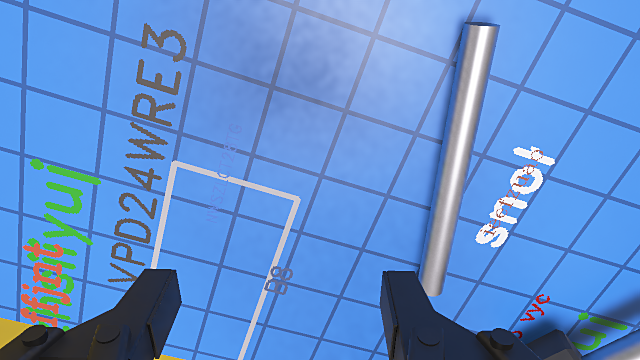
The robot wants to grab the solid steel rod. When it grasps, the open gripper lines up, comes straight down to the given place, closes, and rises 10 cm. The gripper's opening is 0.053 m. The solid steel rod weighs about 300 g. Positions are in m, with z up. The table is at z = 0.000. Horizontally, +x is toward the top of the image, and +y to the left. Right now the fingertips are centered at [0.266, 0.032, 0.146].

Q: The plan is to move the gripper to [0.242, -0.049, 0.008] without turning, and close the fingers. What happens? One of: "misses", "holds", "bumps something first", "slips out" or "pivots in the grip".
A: holds

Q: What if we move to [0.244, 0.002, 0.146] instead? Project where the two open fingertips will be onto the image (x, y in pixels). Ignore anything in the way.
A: [295, 348] and [480, 349]

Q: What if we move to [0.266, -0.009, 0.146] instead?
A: [337, 286] and [538, 287]
